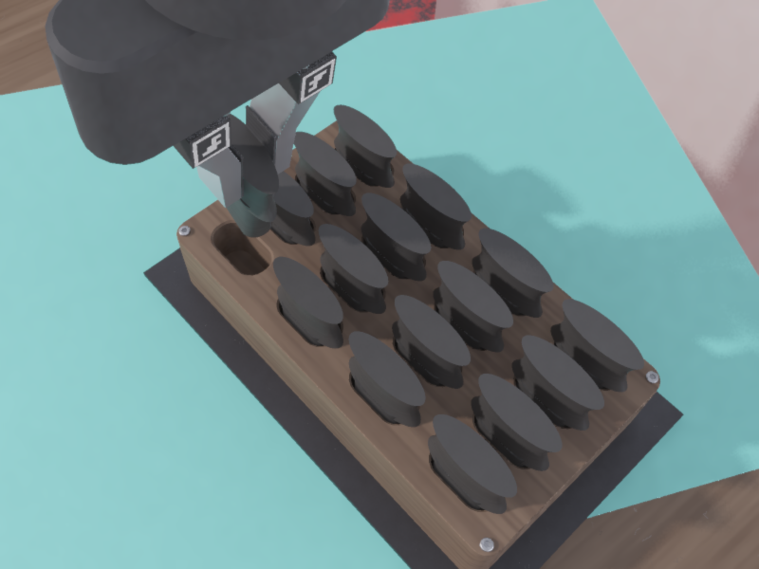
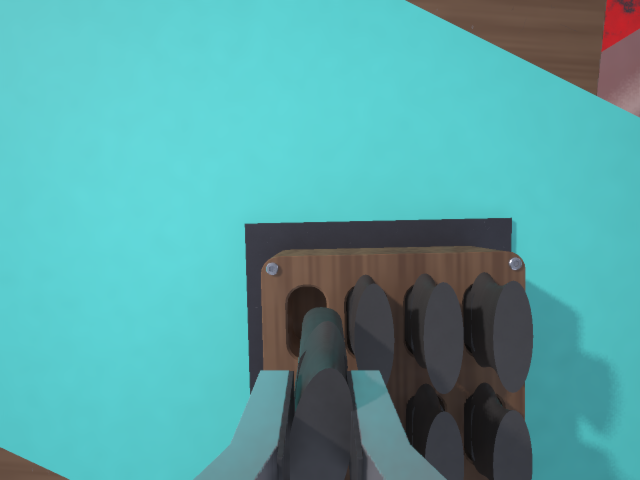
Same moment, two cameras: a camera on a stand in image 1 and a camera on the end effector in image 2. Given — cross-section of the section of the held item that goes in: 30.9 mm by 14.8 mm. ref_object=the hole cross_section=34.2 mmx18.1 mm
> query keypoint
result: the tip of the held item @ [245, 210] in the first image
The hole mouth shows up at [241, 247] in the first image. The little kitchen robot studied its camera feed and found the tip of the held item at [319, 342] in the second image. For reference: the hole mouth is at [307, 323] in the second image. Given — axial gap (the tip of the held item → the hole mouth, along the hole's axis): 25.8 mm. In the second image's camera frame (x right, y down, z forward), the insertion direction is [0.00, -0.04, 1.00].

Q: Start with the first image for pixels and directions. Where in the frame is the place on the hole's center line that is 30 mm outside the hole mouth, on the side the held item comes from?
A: [234, 211]
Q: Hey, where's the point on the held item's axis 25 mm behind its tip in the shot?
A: [246, 184]
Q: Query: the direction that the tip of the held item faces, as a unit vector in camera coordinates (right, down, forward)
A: [-0.15, 0.39, 0.91]
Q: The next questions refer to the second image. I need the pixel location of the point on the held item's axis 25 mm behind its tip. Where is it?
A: [319, 382]
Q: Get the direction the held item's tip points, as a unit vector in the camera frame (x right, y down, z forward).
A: [0.00, -0.22, 0.98]
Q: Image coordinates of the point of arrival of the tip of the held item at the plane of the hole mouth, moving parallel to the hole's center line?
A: [319, 324]
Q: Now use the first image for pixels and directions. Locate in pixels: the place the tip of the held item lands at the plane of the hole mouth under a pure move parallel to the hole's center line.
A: [251, 241]
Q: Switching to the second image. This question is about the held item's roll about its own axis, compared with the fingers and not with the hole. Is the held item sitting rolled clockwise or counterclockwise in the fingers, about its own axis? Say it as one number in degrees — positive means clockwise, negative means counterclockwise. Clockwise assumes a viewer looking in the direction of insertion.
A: 7
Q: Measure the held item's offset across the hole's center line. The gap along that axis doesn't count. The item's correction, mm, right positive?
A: -6 mm
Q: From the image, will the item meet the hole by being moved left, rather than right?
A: Yes
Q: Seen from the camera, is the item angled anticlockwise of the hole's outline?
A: No
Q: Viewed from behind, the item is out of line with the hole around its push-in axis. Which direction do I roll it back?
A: Counterclockwise
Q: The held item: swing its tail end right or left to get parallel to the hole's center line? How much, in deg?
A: 1° left
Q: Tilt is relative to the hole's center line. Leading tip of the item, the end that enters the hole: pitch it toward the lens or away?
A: Away
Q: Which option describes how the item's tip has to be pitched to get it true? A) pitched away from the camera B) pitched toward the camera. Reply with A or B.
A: A
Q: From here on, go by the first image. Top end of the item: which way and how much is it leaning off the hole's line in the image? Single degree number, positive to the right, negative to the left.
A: 5°
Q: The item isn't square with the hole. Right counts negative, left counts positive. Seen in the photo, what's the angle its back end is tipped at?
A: -5°
